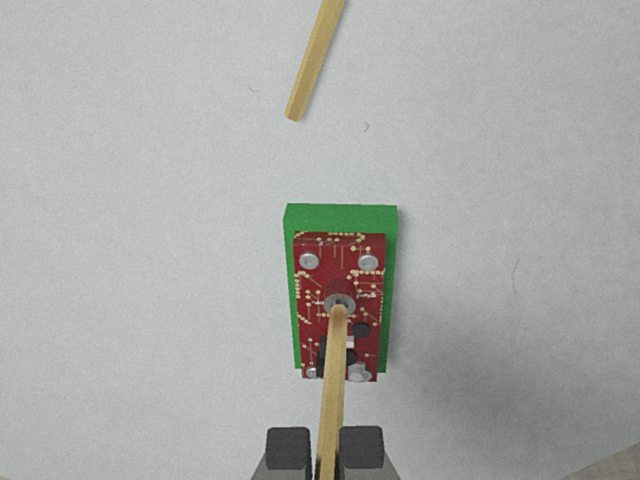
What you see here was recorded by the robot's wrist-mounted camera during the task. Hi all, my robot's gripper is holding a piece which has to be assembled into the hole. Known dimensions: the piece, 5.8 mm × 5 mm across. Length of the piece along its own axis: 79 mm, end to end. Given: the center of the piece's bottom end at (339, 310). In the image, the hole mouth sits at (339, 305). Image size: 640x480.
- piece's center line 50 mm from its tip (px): (330, 438)
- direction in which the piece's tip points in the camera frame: [0.08, -0.47, 0.88]
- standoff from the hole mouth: 2.0 mm
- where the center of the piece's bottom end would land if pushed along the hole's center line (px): (339, 306)
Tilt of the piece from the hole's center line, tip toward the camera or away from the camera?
away
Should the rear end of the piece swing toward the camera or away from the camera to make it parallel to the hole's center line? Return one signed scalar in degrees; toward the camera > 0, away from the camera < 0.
-7
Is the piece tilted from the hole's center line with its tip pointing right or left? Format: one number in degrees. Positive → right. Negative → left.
0
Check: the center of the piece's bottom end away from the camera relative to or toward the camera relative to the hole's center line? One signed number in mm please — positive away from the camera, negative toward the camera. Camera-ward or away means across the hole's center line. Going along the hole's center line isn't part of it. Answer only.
0.1
